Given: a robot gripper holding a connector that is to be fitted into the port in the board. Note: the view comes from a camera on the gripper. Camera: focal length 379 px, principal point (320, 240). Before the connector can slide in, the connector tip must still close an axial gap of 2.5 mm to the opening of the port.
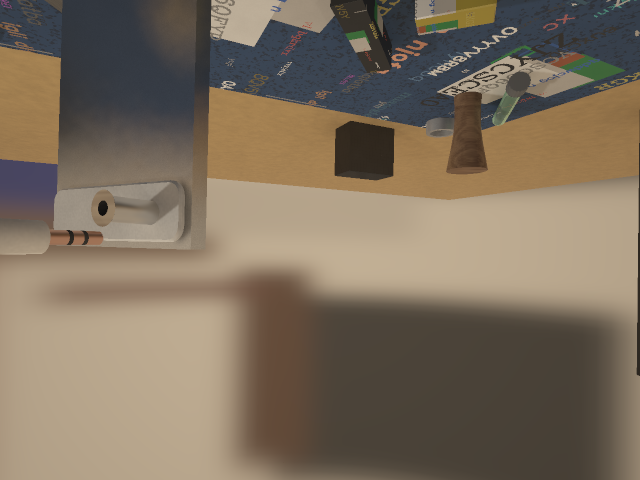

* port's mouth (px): (103, 208)
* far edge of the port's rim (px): (98, 207)
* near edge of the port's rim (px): (108, 208)
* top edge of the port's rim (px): (103, 200)
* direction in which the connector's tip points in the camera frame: [0.43, 0.01, 0.90]
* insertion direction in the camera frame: [0.44, 0.02, 0.90]
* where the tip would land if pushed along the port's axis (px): (109, 238)
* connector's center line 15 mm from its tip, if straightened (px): (34, 236)

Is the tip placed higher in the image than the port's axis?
no

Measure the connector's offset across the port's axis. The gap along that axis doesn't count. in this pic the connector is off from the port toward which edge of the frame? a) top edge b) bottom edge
b

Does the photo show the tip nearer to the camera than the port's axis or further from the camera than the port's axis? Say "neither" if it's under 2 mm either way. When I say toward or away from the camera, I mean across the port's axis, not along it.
nearer

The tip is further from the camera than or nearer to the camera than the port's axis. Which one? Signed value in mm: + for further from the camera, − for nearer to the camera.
-3.4
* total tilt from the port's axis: 1°
